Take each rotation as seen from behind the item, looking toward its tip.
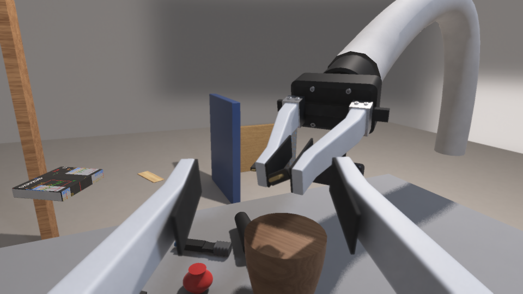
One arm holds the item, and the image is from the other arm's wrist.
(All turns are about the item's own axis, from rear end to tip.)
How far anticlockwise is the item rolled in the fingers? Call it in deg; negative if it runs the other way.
-30.5
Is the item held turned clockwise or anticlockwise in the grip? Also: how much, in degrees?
clockwise, 30.5°
